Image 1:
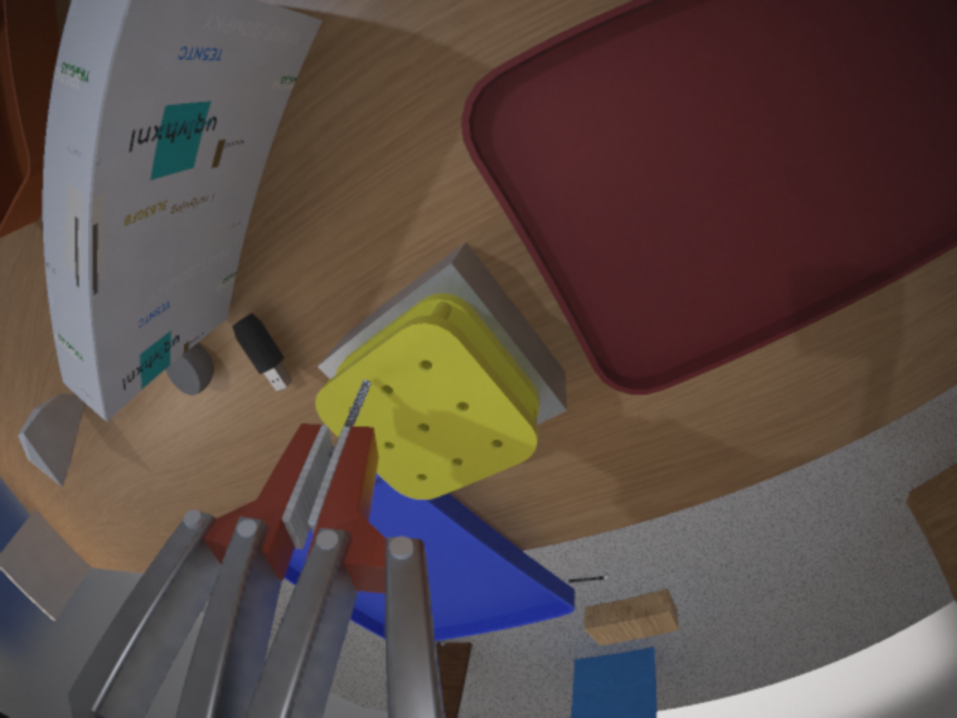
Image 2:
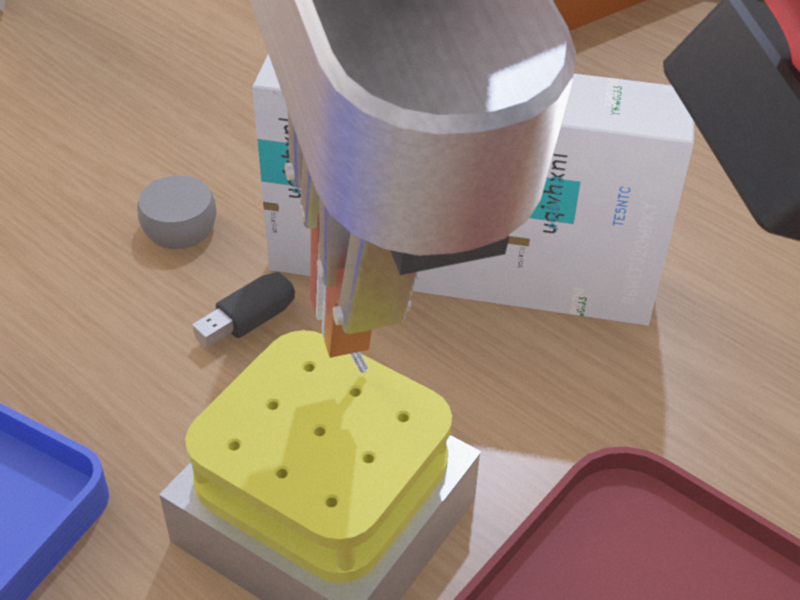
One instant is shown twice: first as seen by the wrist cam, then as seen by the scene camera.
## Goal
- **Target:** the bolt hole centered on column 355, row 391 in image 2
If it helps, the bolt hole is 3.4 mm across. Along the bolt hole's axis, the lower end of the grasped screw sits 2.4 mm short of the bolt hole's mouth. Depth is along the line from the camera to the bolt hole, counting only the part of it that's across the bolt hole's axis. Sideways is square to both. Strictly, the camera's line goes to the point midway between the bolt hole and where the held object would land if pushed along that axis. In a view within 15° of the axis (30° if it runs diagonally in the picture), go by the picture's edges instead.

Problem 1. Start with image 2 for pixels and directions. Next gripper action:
Swing the grasped screw's rear end 18 deg to the right and 3 deg away from the viewer, pivoting on its tip. Move the grasped screw 2.6 mm to the left and 6.3 mm toward the viewer. Then push it straight in.
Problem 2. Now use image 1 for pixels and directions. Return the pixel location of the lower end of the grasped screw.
(367, 382)
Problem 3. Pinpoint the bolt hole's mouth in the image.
(387, 390)
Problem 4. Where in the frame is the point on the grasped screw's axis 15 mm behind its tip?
(350, 422)
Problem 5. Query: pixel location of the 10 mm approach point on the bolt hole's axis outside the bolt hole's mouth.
(376, 409)
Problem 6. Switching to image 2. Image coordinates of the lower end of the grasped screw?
(363, 369)
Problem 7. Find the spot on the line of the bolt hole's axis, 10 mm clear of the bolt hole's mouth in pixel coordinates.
(354, 368)
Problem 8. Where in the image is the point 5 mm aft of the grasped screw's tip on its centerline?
(358, 359)
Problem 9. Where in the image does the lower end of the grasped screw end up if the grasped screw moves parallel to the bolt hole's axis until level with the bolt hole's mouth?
(363, 374)
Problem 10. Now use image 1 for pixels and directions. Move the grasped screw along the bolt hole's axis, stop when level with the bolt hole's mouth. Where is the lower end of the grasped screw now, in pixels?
(370, 377)
